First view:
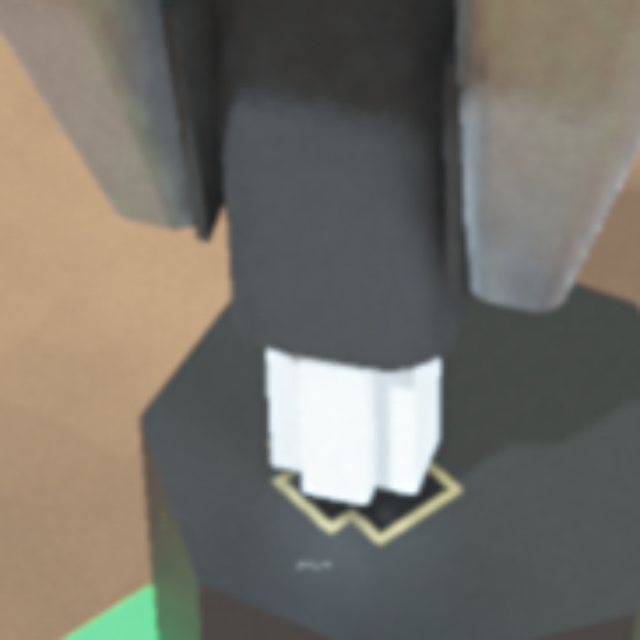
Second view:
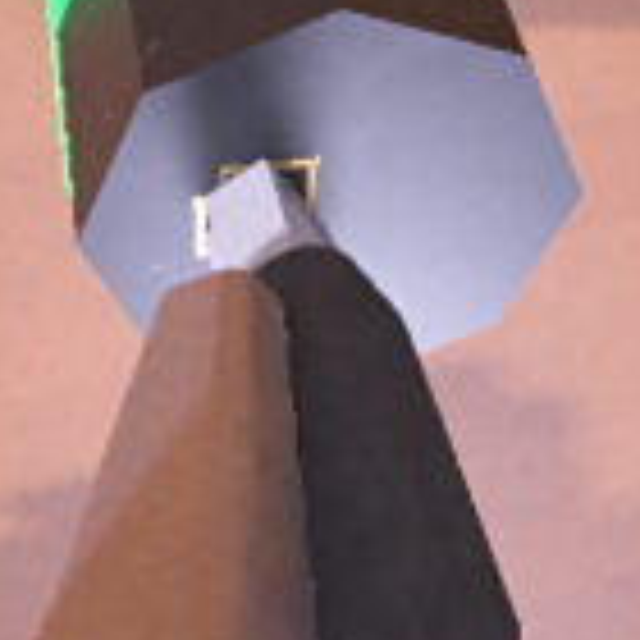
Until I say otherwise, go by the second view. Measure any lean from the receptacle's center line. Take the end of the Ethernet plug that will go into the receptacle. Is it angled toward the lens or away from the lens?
Away from the lens

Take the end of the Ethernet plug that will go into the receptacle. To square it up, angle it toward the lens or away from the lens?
Toward the lens

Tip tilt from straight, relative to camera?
4.5° away from the camera.

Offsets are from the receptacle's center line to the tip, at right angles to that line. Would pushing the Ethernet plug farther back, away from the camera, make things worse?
No

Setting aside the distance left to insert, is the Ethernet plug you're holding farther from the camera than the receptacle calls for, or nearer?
Nearer

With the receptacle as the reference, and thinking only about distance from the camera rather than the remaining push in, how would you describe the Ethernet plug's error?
Closer to the camera than the target

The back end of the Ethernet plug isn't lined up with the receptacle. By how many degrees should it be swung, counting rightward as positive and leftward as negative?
-3.2°

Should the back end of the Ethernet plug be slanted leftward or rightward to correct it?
It should be slanted leftward.

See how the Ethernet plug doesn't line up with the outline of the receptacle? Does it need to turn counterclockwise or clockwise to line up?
clockwise
